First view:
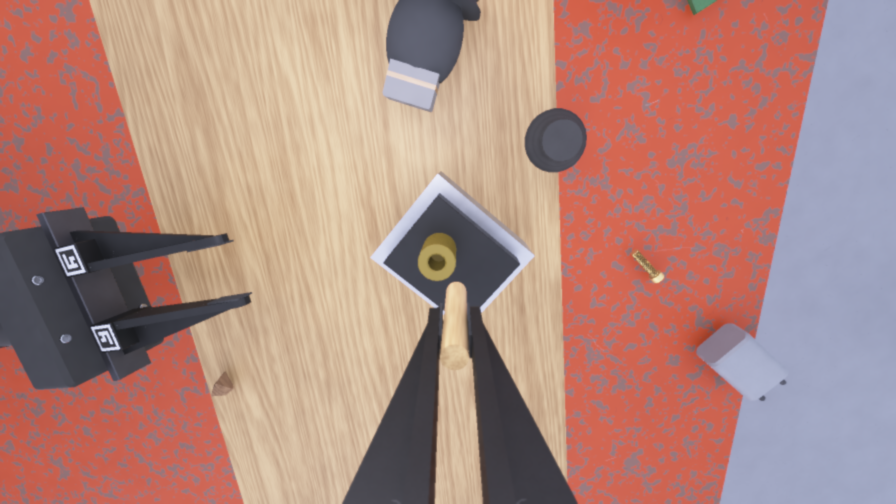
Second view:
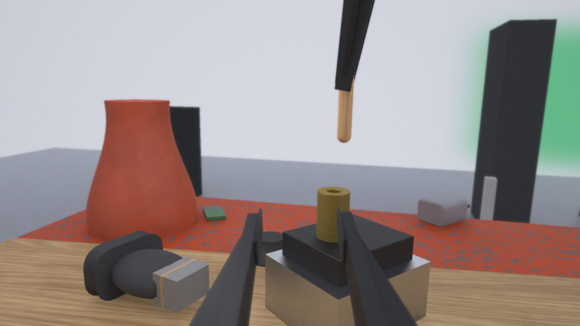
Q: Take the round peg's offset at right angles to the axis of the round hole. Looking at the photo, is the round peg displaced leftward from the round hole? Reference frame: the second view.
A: No
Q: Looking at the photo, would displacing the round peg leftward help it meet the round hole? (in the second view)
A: Yes
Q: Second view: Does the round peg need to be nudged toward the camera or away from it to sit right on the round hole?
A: Toward it
